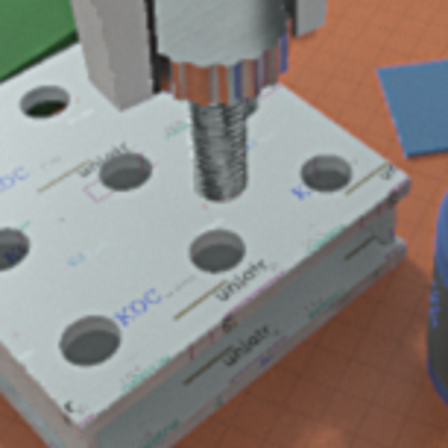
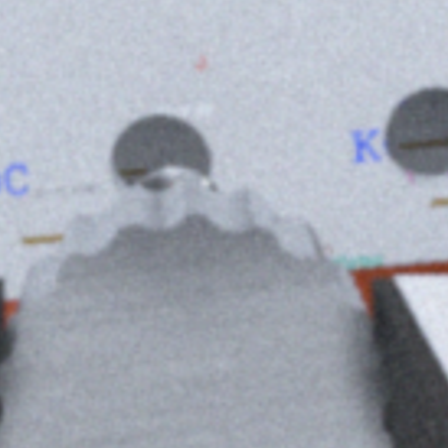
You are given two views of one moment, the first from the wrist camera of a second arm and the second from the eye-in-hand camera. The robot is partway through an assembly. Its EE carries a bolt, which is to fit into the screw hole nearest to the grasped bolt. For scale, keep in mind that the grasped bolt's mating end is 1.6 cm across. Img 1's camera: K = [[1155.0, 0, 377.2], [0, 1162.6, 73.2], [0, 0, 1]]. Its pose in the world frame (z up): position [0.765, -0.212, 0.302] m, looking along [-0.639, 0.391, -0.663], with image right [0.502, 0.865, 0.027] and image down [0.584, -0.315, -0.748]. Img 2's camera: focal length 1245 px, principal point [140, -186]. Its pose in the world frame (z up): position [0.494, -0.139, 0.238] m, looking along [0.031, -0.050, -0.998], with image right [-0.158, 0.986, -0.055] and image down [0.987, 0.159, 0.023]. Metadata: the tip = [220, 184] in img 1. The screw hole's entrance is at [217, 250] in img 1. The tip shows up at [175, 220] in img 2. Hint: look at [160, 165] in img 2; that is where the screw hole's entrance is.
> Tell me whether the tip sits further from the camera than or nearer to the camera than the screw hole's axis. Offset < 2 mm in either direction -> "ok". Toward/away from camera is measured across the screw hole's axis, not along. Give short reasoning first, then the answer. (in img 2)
Img 2: tip at [175, 220], screw hole at [160, 165]
Img 1: tip at [220, 184], screw hole at [217, 250]
Let g be the gap along the axis, d the offset away from img 2's camera, and s the offset to the right in img 2
s ≈ 3.1 mm
In img 2 it looks 7.2 mm out along the axis: 0.3 g + 0.95 d - 0.02 s = 7.2
In img 1 it looks 17.9 mm out along the axis: 0.64 g - 0.7 d + 0.3 s = 17.9
Solving: g = 25.9 mm, d = -0.5 mm
Answer: ok

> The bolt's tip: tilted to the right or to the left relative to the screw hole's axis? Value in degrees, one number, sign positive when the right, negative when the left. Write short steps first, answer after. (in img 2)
Tip at [175, 220]
50 mm back along its center line: [189, 383]
If it were straight, that would be at [162, 394]
The difference has a component of 26.1 px to the right
At about 9.99 px/mm, that's 26.1 / 9.99 = 2.6 mm
Its back end leans asin(2.6 / 50) = 3° that way, so its tip points to the left
Answer: -3

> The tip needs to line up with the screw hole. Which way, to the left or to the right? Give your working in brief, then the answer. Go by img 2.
Tip at [175, 220], screw hole at [160, 165]
Gap along the axis ≈ 25.9 mm
Pushed straight in, it lands at [180, 164]
Its miss has a component of 19.0 px to the right
Scale that way ≈ 6.21 px/mm
Offset = 19.0 / 6.21 = 3.1 mm
Answer: Left

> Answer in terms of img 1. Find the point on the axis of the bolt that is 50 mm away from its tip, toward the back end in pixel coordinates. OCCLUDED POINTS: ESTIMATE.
[214, 40]

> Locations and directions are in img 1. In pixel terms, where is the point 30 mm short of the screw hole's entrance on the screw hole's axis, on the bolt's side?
[210, 179]

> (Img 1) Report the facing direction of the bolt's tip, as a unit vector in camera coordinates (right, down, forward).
[-0.05, 0.78, 0.62]

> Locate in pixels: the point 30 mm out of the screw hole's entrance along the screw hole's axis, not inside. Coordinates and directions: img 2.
[152, 231]

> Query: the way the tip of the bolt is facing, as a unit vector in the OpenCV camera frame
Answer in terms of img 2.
[0.00, 0.00, 1.00]

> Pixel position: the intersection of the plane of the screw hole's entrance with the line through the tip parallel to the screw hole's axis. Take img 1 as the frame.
[225, 245]

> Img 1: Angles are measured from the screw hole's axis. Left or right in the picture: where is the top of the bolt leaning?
Right

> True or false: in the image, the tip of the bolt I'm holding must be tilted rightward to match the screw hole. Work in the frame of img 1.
True

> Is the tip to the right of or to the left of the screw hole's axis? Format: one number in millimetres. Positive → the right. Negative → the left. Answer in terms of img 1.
2.6

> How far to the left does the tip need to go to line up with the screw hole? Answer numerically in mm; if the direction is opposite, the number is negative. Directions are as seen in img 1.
2.6
